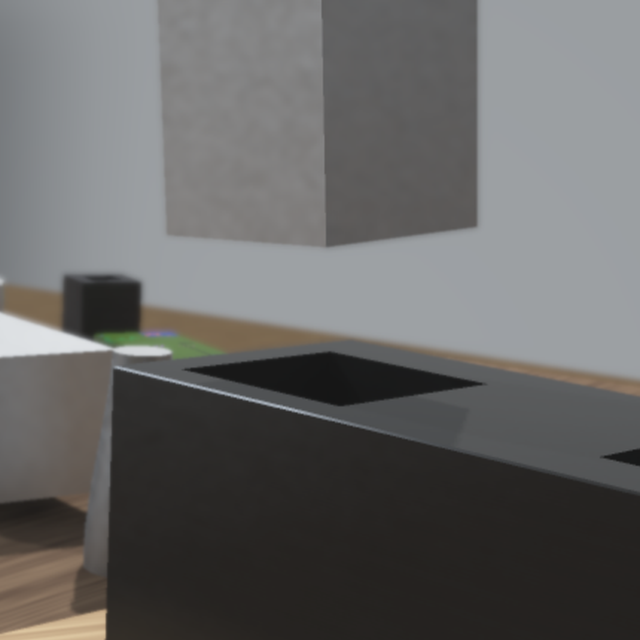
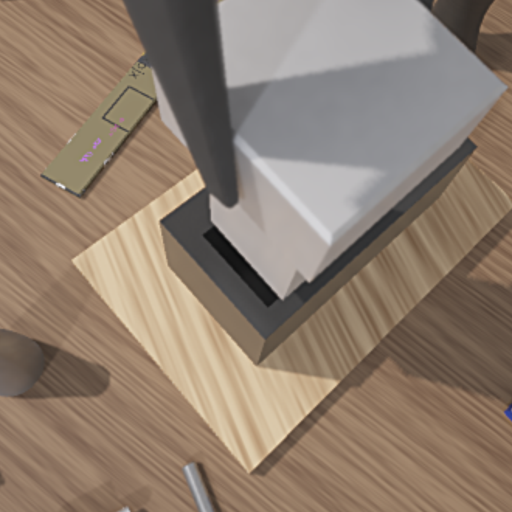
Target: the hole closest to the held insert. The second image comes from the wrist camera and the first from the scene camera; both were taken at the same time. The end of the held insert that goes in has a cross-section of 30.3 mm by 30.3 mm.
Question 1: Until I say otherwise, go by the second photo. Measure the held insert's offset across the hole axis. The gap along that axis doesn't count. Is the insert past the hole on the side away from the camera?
No
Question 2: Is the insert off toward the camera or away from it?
toward
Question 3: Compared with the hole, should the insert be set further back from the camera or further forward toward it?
Further back
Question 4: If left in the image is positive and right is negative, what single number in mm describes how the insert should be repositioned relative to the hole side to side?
+3.3 mm
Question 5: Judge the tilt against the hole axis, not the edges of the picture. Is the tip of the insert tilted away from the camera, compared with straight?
Yes
